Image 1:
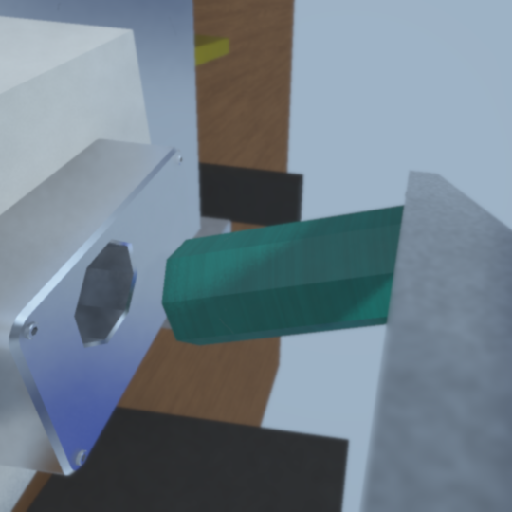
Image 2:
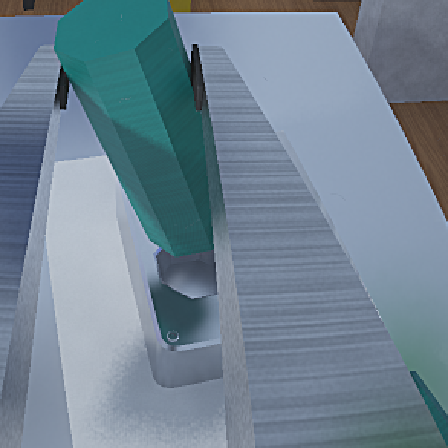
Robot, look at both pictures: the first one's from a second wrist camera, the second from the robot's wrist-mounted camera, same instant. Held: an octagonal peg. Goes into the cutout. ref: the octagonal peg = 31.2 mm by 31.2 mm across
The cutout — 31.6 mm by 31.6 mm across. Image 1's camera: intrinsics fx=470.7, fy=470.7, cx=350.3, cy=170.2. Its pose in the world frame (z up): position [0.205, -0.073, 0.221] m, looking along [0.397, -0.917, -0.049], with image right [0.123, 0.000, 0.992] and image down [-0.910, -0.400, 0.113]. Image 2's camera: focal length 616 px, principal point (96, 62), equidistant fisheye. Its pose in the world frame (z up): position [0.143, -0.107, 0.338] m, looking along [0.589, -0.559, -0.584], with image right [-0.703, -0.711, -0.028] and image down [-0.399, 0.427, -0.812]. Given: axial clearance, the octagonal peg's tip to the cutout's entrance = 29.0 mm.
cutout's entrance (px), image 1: (109, 292)
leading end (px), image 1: (192, 291)
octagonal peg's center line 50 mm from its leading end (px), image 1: (343, 271)
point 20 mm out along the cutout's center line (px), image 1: (168, 299)
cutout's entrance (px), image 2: (198, 261)
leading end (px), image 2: (191, 217)
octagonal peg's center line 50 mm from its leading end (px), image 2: (152, 121)
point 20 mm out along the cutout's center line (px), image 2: (203, 229)
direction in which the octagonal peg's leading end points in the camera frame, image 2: [0.34, 0.75, 0.57]
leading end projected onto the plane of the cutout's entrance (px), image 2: (185, 264)
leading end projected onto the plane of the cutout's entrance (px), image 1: (105, 280)

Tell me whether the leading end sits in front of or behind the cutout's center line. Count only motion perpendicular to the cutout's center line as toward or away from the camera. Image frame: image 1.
in front

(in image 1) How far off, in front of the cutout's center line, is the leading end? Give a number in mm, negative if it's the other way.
4.6

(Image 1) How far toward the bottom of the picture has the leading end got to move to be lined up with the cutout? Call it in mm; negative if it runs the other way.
3.3

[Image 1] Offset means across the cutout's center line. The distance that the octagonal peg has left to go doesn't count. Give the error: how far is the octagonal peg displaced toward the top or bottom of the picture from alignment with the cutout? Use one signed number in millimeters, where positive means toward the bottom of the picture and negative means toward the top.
-3.3 mm

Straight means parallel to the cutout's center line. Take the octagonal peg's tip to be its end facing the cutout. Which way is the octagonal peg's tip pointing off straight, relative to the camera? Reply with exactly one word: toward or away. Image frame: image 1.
away

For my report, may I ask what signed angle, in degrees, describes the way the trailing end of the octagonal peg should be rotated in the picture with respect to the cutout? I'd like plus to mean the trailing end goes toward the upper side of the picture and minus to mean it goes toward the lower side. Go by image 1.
-13.0°

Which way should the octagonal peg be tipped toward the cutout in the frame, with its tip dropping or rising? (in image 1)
rising

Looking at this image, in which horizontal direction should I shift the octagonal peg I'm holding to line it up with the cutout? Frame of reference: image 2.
To the right.

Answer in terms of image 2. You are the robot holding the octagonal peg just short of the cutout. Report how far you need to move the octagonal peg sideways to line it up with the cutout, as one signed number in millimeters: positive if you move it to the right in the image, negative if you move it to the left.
+5.1 mm
